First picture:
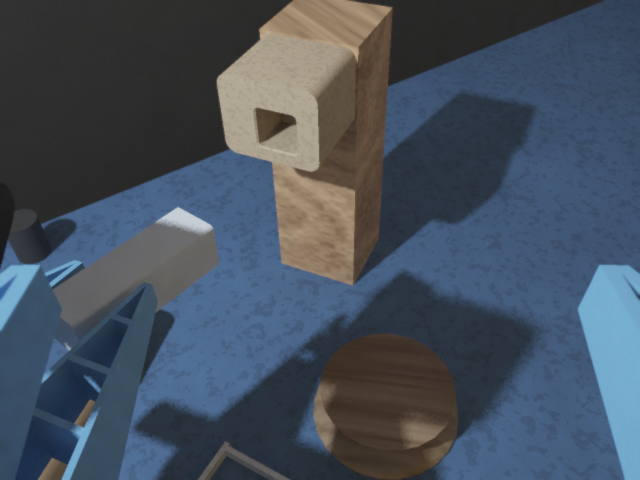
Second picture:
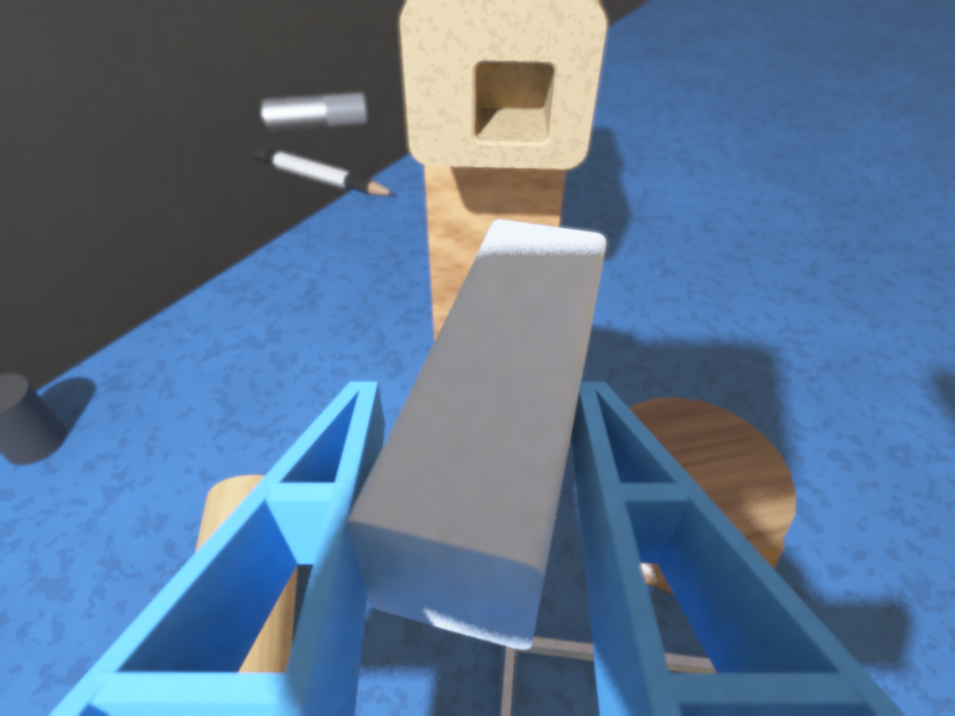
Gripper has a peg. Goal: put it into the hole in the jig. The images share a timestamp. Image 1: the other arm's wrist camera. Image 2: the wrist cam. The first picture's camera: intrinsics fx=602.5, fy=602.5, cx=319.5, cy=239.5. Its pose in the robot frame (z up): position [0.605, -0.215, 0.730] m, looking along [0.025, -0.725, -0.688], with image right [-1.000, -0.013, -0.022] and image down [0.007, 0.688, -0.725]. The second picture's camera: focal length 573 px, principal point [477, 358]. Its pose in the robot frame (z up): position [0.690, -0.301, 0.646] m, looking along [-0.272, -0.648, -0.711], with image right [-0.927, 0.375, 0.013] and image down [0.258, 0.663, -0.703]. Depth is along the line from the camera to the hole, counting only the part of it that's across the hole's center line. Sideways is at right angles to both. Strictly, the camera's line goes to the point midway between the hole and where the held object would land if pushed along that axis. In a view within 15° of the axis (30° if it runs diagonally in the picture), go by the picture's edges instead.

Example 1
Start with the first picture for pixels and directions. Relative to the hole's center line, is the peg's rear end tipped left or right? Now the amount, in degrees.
12 degrees left
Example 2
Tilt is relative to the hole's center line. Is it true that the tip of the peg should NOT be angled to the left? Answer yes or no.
no
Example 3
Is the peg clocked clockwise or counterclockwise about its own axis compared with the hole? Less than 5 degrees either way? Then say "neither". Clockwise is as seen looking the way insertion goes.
neither
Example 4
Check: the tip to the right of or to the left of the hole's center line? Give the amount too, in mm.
3 mm right
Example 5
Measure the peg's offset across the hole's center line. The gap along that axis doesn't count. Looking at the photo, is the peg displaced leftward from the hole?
No
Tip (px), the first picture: [197, 236]
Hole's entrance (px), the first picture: [276, 132]
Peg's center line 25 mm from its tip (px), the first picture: [140, 277]
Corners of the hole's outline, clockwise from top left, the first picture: [254, 108], [295, 117], [297, 155], [258, 146]
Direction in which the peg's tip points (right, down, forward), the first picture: [0.61, -0.53, 0.59]
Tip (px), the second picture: [543, 275]
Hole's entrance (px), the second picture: [513, 105]
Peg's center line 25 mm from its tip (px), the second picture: [509, 382]
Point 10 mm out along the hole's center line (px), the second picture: [514, 123]
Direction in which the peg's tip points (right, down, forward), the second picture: [0.26, -0.66, 0.71]
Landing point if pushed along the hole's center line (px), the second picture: [528, 109]
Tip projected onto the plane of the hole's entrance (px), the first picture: [284, 136]
